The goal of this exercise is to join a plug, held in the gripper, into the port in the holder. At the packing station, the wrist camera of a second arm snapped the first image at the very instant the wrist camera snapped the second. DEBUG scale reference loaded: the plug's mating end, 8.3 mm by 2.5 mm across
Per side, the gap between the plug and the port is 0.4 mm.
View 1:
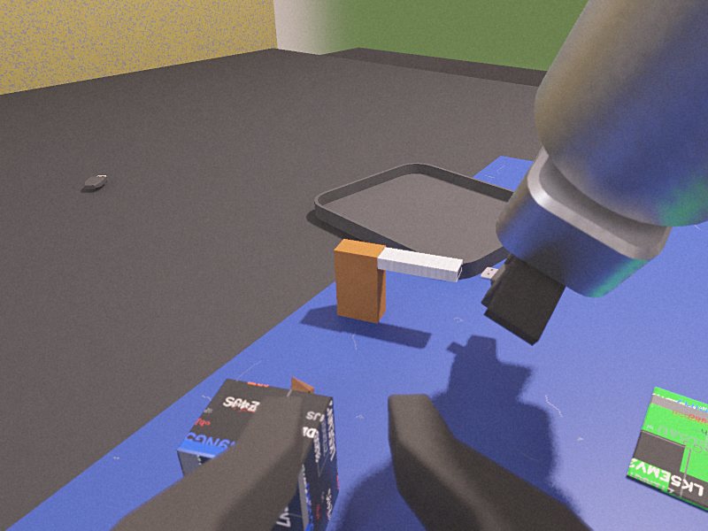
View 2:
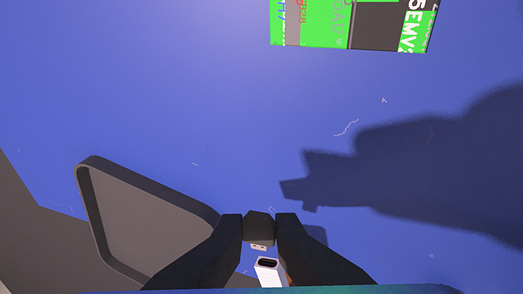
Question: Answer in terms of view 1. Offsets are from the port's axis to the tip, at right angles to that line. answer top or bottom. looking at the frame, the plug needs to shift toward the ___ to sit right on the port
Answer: bottom
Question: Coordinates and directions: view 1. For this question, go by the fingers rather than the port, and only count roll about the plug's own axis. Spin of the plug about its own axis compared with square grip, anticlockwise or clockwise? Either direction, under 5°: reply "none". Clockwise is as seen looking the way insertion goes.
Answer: Clockwise
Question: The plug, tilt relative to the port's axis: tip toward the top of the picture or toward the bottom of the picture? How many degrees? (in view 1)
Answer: Up, 3°
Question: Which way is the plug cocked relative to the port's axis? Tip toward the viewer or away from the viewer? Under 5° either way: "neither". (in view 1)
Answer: Away
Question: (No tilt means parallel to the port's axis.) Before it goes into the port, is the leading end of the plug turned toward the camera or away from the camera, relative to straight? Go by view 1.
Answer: away
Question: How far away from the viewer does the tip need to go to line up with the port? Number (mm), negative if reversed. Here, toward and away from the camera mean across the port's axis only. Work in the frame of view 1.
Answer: -0.1
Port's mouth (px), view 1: [459, 271]
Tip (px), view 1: [484, 272]
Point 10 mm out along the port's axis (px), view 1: [479, 274]
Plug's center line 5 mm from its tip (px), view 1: [493, 274]
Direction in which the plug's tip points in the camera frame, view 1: [-0.76, -0.19, 0.62]
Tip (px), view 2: [259, 247]
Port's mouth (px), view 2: [267, 262]
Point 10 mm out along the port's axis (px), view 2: [262, 249]
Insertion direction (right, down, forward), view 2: [0.24, 0.85, 0.47]
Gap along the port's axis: 12.1 mm
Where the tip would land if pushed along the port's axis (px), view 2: [265, 264]
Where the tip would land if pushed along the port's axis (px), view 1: [459, 268]
